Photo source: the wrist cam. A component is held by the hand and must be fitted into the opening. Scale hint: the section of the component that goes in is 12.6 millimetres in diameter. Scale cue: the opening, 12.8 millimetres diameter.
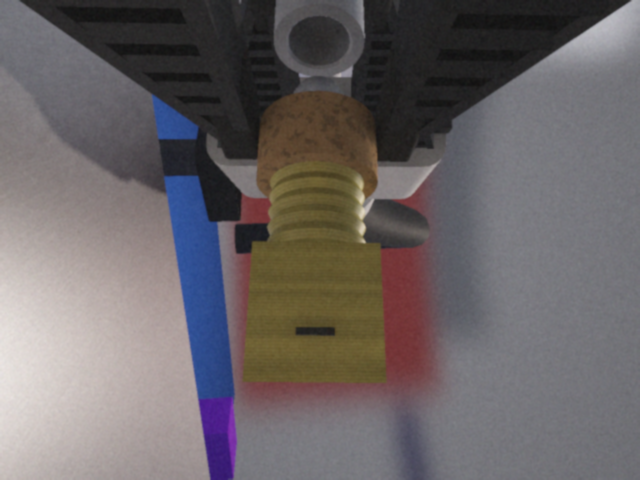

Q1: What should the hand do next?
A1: It's lined up and straight, so push it straight in.
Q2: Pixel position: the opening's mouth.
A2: [319, 44]
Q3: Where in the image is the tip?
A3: [318, 90]
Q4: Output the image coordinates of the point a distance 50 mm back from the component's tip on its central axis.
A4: [314, 353]
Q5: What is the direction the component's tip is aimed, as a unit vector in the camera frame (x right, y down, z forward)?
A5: [0.01, -0.94, 0.34]
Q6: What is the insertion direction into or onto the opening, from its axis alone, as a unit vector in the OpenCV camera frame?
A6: [0.01, -0.94, 0.34]
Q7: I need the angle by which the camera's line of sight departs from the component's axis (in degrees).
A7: 49.6°
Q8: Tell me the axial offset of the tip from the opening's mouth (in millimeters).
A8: 11.9 mm
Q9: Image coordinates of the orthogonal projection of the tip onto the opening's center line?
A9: [318, 90]
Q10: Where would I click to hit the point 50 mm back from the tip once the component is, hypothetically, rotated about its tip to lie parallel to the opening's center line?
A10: [314, 353]
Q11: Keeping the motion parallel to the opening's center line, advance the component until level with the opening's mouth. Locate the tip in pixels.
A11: [318, 44]
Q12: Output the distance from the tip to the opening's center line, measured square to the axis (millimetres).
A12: 0.1 mm
